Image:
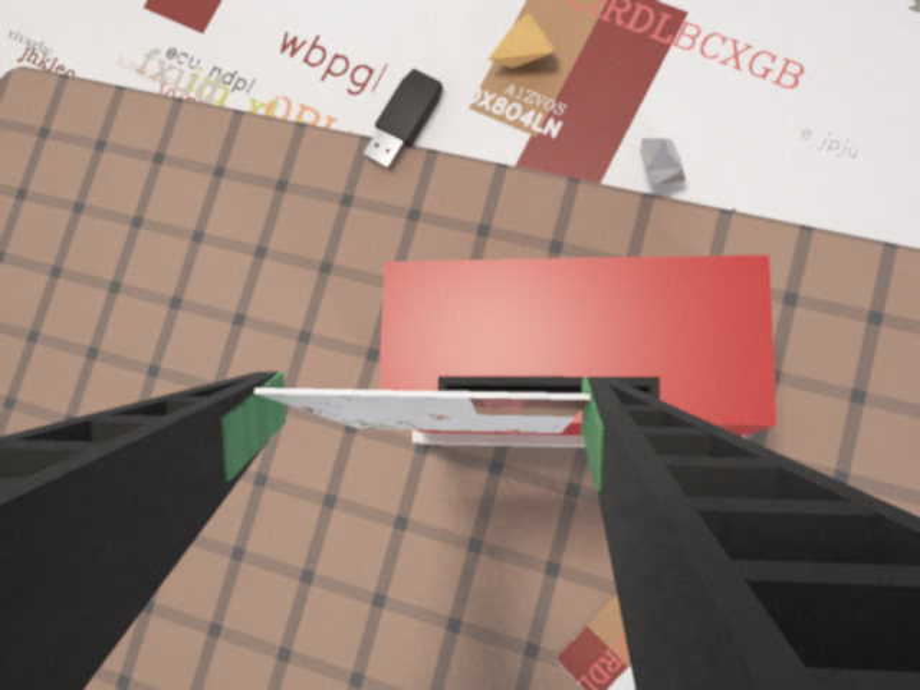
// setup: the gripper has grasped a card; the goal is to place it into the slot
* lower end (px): (458, 428)
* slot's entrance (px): (546, 388)
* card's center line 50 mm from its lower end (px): (441, 412)
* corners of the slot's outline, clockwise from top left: (450, 385), (645, 386), (646, 391), (450, 390)
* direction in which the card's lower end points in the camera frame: [0.07, 0.17, 0.98]
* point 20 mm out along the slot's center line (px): (541, 378)
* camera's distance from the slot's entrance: 21.6 cm
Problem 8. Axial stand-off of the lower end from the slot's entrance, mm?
Unclear from nearly end-on: roughly 0 to 15 mm. A look from the side would settle it.
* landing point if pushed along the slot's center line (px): (461, 430)
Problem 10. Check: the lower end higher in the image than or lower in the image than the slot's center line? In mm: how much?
lower, 11.0 mm
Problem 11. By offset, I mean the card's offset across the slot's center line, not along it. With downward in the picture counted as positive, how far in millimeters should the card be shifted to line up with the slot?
-11.0 mm
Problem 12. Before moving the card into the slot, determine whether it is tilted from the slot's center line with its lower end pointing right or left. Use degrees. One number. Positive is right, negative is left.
-5.1
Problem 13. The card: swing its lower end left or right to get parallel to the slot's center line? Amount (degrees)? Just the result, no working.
right, 5.1°
